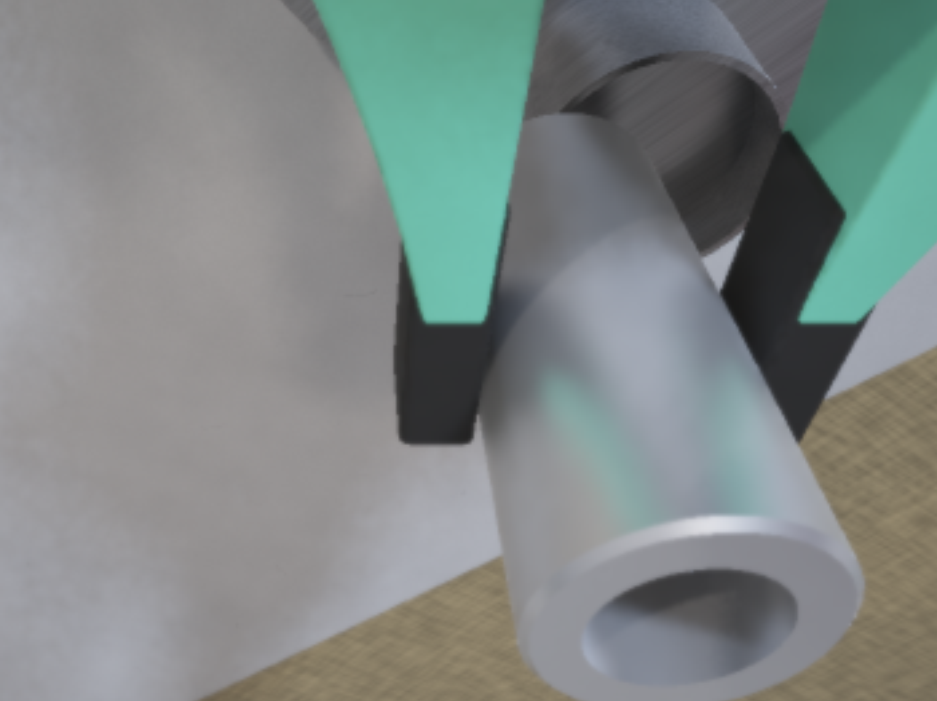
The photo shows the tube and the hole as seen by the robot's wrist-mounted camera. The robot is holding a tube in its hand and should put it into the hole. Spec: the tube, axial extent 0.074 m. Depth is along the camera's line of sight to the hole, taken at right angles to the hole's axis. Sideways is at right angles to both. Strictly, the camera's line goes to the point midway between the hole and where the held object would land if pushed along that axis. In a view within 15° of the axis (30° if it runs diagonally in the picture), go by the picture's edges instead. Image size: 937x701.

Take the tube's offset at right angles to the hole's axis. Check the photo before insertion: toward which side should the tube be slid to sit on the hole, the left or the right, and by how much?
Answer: The right, 16 mm
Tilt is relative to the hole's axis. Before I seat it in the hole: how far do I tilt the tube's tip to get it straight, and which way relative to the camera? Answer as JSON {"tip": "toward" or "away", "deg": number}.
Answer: {"tip": "toward", "deg": 2}
